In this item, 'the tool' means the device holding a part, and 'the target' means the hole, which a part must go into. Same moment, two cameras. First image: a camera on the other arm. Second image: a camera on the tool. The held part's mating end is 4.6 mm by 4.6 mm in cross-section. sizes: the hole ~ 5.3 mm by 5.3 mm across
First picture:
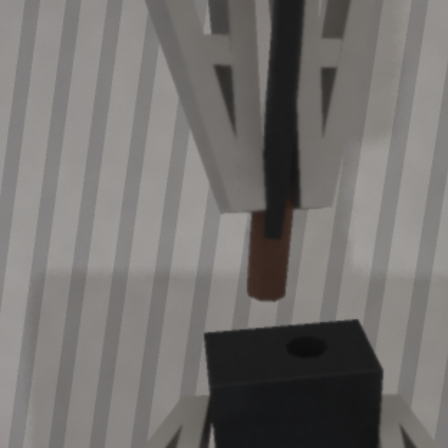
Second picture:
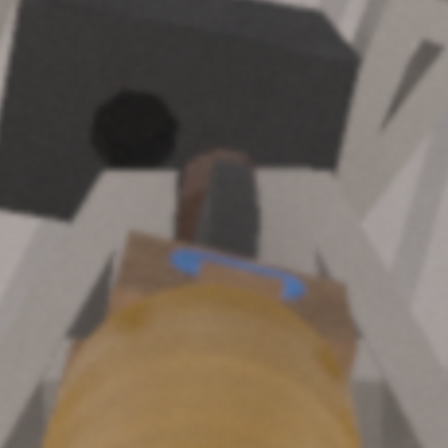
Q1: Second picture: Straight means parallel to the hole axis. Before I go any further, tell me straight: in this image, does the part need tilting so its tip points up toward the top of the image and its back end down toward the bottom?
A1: Yes
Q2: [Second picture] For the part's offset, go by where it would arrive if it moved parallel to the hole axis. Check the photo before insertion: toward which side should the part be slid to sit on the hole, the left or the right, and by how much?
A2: The left, 4.7 mm
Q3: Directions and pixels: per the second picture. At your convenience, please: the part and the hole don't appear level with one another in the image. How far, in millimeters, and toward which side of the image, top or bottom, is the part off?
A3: Toward the bottom, 1.6 mm
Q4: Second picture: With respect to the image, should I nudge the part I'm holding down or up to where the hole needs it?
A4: up
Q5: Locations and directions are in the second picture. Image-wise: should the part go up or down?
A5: Up
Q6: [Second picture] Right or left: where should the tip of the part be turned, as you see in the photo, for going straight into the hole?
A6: left
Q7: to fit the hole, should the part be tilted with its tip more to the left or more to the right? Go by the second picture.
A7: left
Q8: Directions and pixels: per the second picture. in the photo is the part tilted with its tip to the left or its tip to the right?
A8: right
